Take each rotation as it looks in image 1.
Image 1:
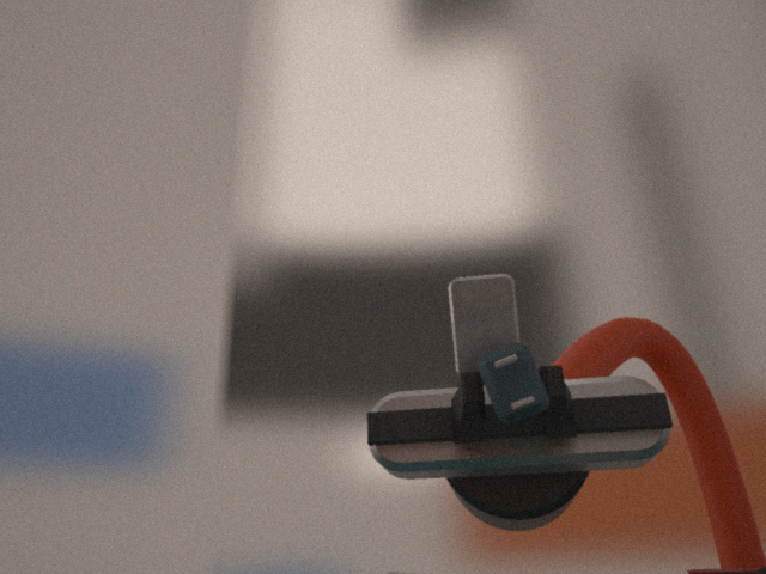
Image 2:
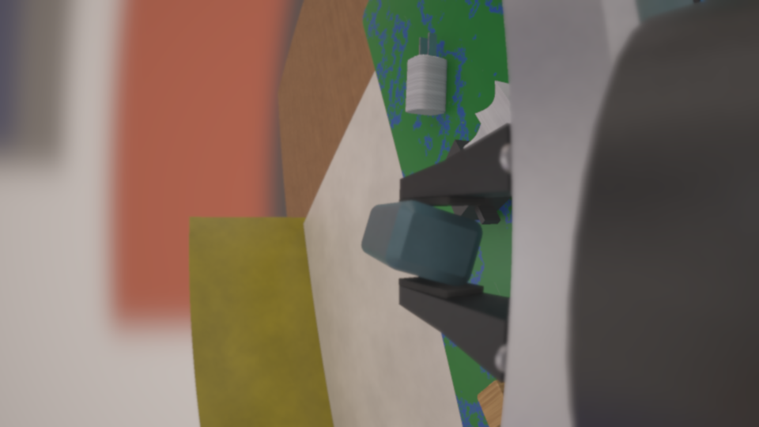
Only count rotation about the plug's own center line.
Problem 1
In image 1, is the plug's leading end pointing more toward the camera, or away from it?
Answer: toward

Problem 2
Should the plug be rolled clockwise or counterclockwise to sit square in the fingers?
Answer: clockwise
